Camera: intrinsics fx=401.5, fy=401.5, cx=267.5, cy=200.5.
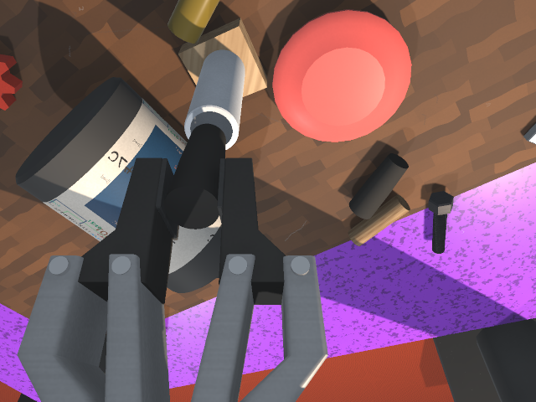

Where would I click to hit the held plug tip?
(208, 139)

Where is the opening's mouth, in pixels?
(211, 130)

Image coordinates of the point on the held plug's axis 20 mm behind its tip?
(200, 171)

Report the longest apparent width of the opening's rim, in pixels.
43 px

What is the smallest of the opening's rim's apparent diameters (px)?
36 px

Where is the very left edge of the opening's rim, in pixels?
(190, 125)

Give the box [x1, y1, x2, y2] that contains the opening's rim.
[190, 111, 232, 148]

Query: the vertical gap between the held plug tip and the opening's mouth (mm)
2 mm

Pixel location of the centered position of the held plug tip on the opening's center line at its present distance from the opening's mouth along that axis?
(211, 133)

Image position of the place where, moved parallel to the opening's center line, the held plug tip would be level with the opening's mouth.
(208, 137)

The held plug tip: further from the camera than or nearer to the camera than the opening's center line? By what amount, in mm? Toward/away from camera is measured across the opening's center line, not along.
Further, 3 mm

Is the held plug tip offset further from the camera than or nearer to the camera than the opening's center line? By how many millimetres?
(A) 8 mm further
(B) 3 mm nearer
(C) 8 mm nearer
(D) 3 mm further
D

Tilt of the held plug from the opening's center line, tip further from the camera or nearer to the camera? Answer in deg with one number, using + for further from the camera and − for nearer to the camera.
3

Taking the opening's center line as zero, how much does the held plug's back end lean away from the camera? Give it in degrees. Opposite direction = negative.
-3

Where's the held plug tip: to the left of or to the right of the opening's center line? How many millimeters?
0 mm

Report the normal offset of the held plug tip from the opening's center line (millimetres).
3 mm
